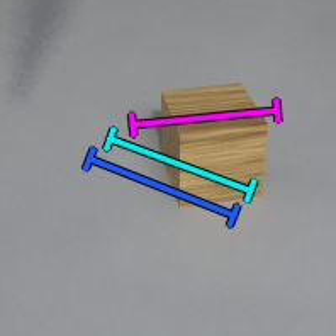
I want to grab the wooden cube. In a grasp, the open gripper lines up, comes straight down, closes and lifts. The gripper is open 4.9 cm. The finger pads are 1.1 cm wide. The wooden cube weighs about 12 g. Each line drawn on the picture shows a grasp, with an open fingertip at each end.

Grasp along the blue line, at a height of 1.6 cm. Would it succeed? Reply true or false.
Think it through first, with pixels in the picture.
Open fingertips: (89, 158) and (233, 215)
Way in: clear.
Between the pads: nothing. They close 0.6 cm to the side of it.
Answer: false
